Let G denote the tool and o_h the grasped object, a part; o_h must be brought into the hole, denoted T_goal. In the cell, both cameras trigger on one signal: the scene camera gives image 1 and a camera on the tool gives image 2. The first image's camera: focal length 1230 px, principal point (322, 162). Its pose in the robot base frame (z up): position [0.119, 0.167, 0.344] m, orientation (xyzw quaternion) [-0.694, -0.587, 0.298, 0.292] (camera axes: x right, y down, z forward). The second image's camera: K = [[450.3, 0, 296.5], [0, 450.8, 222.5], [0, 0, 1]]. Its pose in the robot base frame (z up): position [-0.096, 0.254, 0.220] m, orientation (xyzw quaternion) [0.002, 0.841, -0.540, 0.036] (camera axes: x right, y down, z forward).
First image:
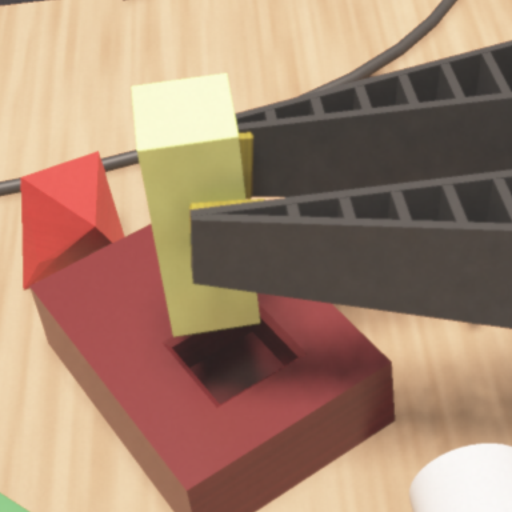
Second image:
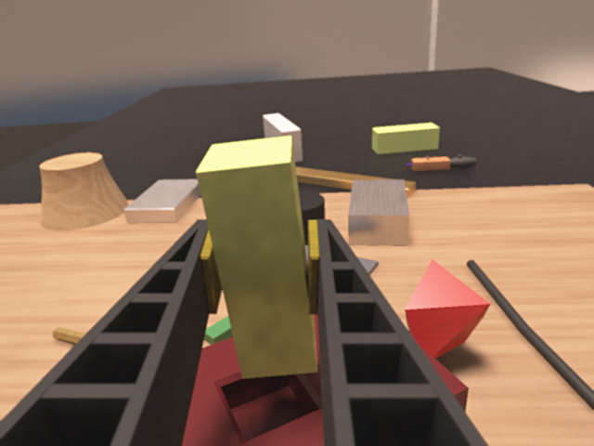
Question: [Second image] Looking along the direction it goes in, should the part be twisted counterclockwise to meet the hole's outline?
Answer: Yes.
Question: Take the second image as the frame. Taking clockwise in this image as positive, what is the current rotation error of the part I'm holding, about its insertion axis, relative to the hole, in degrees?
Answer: +26°
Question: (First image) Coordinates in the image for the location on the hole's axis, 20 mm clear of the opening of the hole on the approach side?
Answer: (223, 290)
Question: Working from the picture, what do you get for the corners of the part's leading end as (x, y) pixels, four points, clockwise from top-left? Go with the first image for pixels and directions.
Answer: (166, 272), (249, 259), (260, 323), (173, 337)
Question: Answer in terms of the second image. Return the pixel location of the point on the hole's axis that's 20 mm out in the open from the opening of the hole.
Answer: (260, 338)
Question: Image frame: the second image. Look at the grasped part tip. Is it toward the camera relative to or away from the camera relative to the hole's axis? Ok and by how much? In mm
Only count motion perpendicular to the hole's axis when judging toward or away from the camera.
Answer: 2 mm away
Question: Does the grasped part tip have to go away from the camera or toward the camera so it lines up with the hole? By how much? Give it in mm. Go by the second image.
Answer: 2 mm toward
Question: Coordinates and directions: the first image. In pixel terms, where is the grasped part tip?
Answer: (212, 297)
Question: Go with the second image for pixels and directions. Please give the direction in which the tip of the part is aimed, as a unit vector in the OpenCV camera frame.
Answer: [0.12, 0.89, 0.43]
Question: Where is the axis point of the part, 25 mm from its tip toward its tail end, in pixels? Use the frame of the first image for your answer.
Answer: (201, 223)
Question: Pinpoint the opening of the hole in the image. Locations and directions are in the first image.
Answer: (233, 348)
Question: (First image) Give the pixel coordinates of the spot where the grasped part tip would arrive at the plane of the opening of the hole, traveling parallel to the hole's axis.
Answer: (219, 335)
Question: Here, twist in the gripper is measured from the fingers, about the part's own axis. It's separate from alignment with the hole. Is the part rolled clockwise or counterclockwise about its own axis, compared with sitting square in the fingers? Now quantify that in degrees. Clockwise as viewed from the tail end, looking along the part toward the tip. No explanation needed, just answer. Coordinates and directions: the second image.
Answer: 0°
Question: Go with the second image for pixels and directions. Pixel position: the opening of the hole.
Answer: (267, 393)
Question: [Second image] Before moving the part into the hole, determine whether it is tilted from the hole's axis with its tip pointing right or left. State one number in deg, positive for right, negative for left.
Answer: +3
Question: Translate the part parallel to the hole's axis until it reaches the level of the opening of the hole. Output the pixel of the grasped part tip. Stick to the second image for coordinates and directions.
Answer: (284, 385)
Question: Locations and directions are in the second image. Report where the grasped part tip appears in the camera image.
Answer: (281, 349)
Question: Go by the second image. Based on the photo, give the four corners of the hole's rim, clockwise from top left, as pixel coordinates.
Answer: (219, 383), (286, 357), (319, 404), (244, 437)
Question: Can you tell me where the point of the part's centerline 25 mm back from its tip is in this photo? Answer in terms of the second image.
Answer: (268, 275)
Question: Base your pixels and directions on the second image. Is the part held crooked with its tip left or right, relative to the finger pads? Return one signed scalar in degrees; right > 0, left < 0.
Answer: +7
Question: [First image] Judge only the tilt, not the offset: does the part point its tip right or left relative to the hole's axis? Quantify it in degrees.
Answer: 1° left
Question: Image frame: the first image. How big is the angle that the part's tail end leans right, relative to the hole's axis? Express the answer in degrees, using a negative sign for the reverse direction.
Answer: +1
